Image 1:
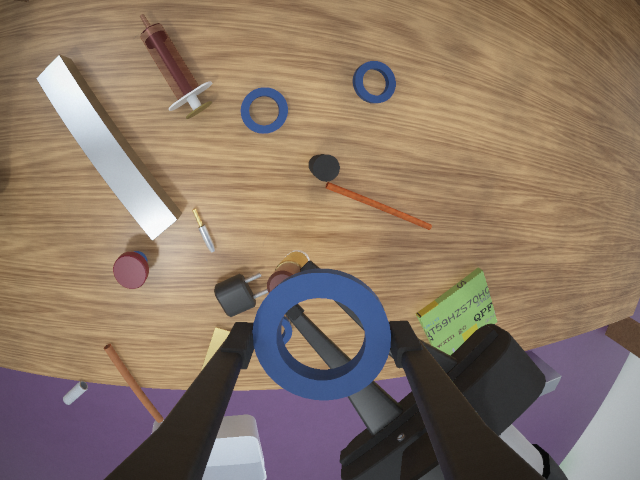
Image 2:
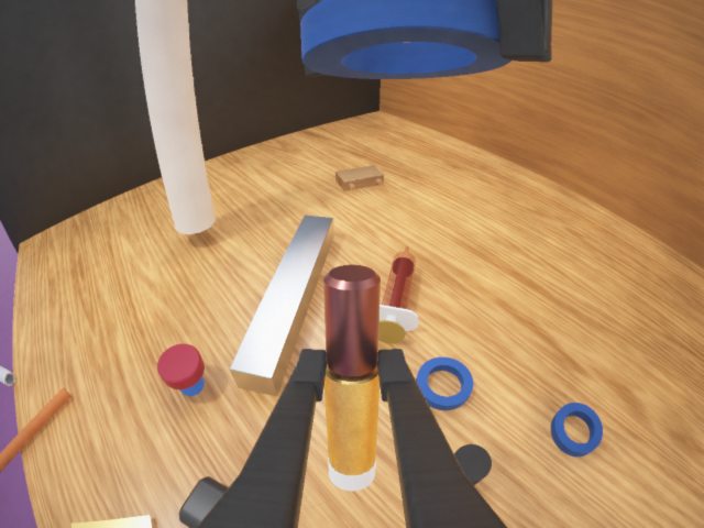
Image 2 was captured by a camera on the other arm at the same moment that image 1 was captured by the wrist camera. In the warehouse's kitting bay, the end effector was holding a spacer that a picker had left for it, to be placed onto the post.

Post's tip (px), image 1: (282, 287)
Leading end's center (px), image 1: (322, 332)
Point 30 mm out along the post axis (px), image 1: (272, 303)
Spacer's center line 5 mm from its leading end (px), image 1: (321, 337)
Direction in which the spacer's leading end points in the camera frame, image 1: [0.09, -0.08, 0.99]
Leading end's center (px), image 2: (408, 60)
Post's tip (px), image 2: (352, 272)
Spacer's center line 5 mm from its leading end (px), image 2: (407, 37)
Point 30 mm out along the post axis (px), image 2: (352, 159)
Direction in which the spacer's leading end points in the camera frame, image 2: [0.05, 0.95, 0.30]
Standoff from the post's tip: 51.9 mm
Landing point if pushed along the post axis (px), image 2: (401, 299)
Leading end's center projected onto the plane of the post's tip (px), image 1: (323, 294)
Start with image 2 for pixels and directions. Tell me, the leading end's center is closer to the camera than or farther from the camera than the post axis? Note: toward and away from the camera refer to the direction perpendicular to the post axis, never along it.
Closer
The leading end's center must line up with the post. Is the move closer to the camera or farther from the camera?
Farther
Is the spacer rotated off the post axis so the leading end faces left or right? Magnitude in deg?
Right, 3 degrees
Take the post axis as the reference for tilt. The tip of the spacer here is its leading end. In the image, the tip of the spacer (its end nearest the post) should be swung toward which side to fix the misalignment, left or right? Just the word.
left
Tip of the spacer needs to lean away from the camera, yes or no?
Yes
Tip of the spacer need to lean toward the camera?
No
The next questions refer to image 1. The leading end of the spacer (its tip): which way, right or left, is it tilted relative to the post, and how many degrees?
Right, 4°
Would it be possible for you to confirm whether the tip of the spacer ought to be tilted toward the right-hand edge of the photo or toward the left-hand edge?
It ought to be tilted toward the left-hand edge.
